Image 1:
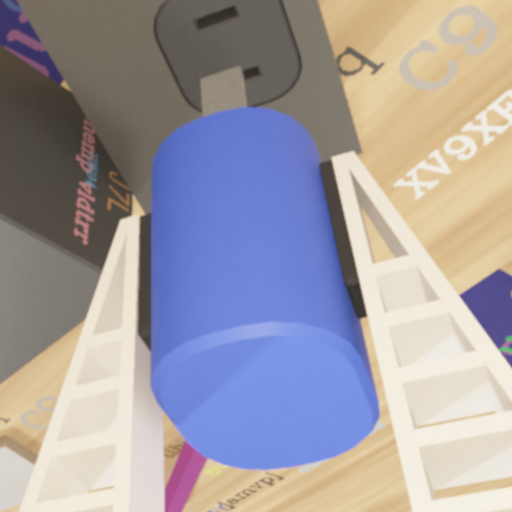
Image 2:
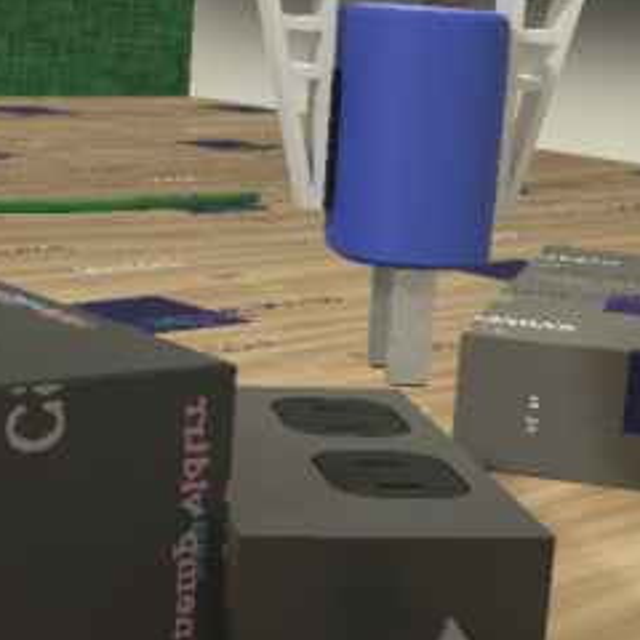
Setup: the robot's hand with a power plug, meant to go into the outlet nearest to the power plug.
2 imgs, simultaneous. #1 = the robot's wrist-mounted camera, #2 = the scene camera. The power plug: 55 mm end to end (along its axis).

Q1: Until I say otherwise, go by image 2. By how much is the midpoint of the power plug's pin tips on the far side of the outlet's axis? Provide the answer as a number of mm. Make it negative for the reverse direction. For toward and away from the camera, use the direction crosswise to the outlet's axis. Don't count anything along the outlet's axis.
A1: -0.2
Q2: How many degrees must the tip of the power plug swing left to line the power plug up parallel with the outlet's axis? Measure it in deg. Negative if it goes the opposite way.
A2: 0
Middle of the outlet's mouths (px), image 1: (229, 49)
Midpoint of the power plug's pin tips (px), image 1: (234, 105)
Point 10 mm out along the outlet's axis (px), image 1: (233, 84)
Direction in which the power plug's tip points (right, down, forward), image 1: [0.00, -0.72, 0.70]
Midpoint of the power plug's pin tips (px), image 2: (395, 376)
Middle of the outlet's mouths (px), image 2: (389, 473)
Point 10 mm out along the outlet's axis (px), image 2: (394, 410)
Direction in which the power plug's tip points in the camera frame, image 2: [-0.06, 0.97, 0.24]
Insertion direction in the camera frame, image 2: [-0.07, 0.97, 0.25]
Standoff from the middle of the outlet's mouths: 15.5 mm
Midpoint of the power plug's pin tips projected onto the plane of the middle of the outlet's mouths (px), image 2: (388, 473)
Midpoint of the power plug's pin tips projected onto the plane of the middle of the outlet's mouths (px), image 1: (227, 50)
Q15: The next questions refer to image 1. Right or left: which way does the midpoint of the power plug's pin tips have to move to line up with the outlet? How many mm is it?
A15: 0.2 mm right
